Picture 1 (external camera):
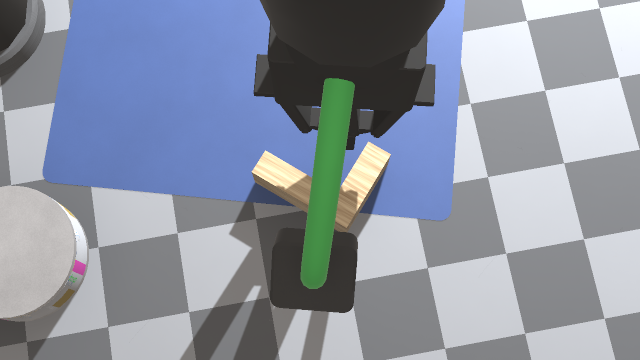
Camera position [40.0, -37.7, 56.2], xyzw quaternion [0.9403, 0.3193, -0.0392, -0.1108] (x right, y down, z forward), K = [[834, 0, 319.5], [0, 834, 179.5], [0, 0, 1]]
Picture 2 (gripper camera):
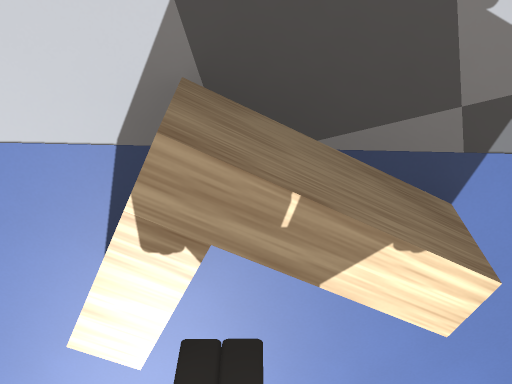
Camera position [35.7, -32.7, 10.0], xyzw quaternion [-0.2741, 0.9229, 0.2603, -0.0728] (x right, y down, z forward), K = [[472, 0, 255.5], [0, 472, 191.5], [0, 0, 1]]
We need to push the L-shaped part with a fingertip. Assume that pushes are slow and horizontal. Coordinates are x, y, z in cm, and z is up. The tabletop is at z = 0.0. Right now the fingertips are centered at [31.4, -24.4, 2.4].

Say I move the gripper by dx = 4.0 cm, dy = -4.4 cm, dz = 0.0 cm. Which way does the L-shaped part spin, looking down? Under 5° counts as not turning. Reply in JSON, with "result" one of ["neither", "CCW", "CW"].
{"result": "CW"}

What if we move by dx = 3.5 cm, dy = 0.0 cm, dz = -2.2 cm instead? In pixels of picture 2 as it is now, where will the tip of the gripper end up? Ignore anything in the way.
[111, 239]
